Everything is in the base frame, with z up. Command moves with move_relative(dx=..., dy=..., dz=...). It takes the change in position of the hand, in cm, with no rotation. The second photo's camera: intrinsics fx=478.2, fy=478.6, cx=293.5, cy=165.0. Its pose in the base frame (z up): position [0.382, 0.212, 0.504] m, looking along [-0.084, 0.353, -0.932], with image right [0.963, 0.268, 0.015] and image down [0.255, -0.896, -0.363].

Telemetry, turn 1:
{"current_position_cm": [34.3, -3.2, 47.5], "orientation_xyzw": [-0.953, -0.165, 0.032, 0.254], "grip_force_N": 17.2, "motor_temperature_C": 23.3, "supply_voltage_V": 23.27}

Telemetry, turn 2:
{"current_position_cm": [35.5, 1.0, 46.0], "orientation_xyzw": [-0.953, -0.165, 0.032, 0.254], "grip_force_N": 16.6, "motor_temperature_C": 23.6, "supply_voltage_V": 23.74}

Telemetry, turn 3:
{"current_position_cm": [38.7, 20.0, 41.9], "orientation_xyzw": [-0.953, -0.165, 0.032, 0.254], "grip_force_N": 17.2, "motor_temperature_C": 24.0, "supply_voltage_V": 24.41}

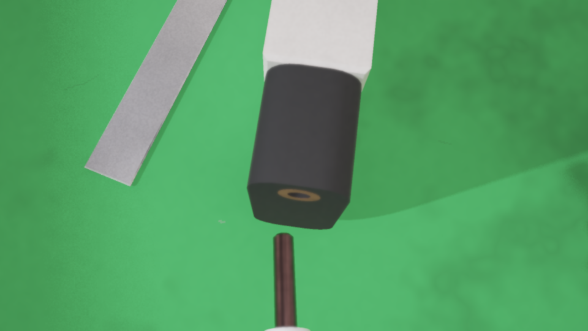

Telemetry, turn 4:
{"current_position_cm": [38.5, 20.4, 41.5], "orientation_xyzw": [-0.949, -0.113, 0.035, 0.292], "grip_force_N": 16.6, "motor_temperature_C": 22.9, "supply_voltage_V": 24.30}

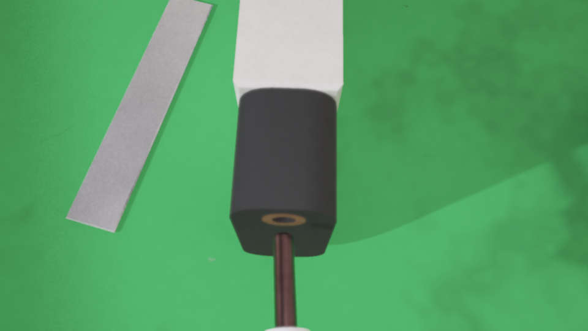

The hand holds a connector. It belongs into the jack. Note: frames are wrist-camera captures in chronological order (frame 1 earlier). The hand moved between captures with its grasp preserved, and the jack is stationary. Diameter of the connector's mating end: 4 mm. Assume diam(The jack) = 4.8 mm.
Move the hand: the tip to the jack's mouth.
move_relative(dx=-0.1, dy=0.3, dz=0.0)

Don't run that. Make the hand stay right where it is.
move_relative(dx=0.0, dy=0.0, dz=0.0)
